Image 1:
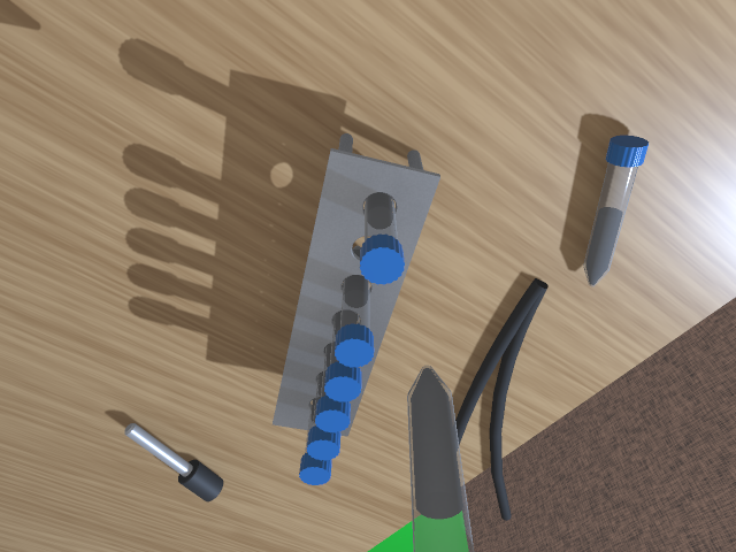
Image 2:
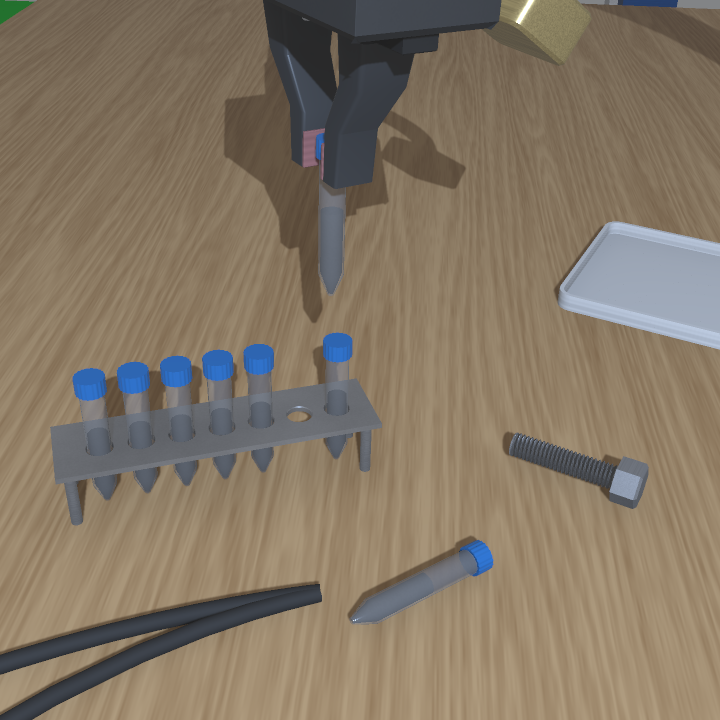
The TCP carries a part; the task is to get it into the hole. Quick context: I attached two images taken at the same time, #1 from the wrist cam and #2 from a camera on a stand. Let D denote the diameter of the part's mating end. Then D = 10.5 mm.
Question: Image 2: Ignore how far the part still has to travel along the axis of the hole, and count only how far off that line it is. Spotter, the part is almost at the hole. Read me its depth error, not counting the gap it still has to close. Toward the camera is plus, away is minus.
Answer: +9.5 mm
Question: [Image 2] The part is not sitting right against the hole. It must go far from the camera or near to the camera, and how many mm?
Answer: Far from the camera, by 9.5 mm.
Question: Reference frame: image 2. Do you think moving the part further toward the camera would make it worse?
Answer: Yes
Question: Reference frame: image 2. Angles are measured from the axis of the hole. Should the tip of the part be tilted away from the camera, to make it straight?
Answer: Yes
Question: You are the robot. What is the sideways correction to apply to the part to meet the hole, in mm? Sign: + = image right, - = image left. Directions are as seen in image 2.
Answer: -13.6 mm
